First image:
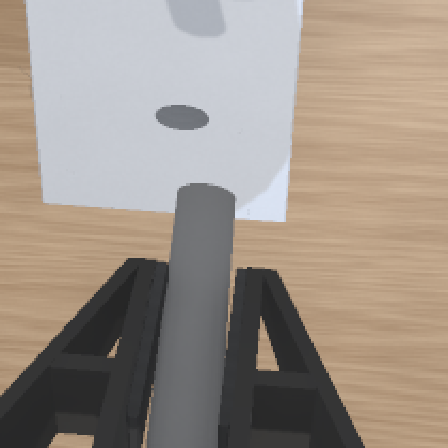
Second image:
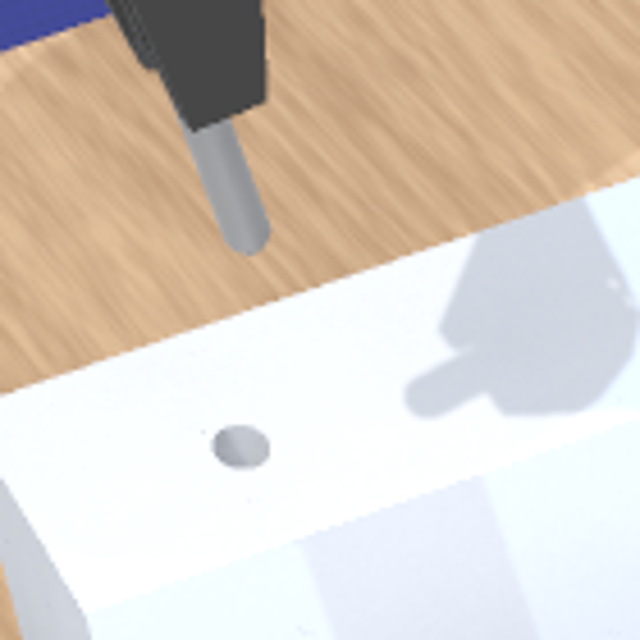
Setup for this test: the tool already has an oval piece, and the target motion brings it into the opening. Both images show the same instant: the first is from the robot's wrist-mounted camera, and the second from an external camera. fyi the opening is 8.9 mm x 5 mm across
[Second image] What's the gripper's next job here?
Tilt the oval piece's rear end 6 degrees to the right and 4 degrees away from the viewer, pivoting on its tip. Turn it 7 degrees anticlockwise, as seen from its rear end. Move the oval piece 5.2 mm to the left and 5.7 mm away from the viewer. Then slide it straight in.

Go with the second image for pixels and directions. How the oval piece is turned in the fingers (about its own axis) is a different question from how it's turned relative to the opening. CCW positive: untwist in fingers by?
+8°
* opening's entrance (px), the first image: (181, 117)
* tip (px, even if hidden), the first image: (206, 192)
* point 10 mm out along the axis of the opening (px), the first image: (173, 153)
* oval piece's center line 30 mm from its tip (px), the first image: (190, 370)
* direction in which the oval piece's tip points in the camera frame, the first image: [0.03, -0.64, 0.77]
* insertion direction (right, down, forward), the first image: [0.07, -0.55, 0.84]
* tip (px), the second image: (248, 234)
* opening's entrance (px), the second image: (241, 447)
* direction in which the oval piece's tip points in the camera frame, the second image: [0.25, 0.81, 0.53]
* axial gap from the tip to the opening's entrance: 24.3 mm
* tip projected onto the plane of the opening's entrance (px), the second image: (304, 463)
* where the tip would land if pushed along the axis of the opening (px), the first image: (222, 99)

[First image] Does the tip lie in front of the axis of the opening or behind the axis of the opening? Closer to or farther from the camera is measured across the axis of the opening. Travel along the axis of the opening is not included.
in front
